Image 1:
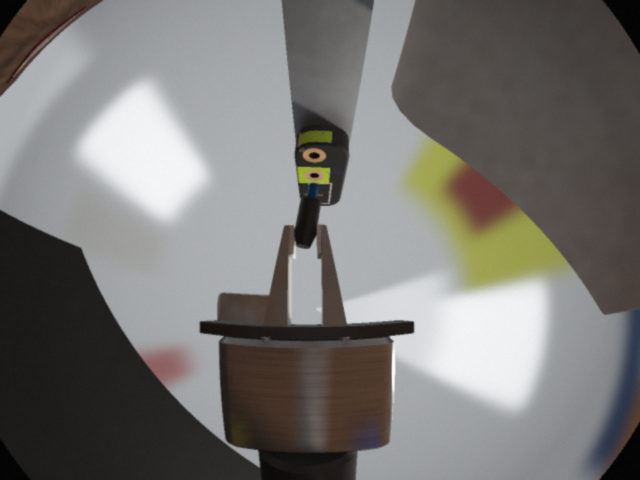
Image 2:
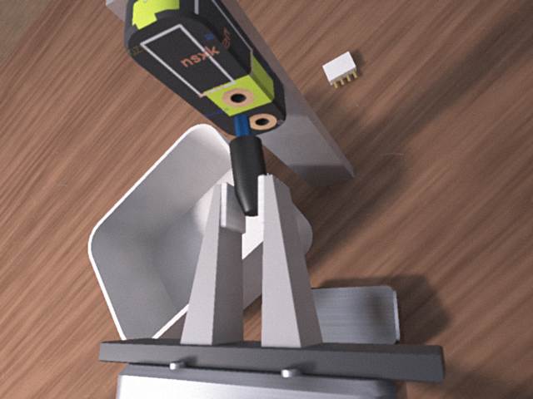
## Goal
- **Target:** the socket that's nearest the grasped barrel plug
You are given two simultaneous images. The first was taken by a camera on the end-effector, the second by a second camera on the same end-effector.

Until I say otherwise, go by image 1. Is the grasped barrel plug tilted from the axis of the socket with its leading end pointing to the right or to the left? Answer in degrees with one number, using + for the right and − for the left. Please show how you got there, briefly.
Leading end at (313, 184)
30 mm back along its center line: (305, 234)
If it were straight, that would be at (310, 234)
The difference has a component of 5.4 px to the left
At about 1.96 px/mm, that's 5.4 / 1.96 = 2.8 mm
Its tail end leans asin(2.8 / 30) = 5° that way, so its leading end points to the right
Answer: 5
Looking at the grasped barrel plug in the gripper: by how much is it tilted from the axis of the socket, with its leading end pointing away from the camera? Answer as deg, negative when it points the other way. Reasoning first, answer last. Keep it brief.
Leading end at (313, 184)
30 mm back along its center line: (305, 234)
If it were straight, that would be at (310, 234)
The difference has a component of 0.1 px further from the camera
At about 0.61 px/mm, that's 0.1 / 0.61 = 0.2 mm
Its tail end leans asin(0.2 / 30) = 0° that way
Answer: 0
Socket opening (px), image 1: (314, 175)
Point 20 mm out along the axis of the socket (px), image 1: (312, 206)
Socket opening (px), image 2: (238, 98)
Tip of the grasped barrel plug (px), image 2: (241, 117)
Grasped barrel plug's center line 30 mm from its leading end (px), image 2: (252, 193)
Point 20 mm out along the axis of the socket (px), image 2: (240, 147)
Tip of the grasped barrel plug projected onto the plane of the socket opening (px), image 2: (240, 100)
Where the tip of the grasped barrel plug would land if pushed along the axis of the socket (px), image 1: (314, 173)
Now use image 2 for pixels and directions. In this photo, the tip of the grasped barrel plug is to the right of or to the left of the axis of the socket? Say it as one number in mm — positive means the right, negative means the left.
0.8
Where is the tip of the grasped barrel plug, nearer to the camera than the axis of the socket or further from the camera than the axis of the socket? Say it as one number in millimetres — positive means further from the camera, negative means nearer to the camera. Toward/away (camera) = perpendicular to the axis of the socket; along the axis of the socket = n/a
1.6
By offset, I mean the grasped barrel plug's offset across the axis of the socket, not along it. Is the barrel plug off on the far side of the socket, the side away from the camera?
Yes
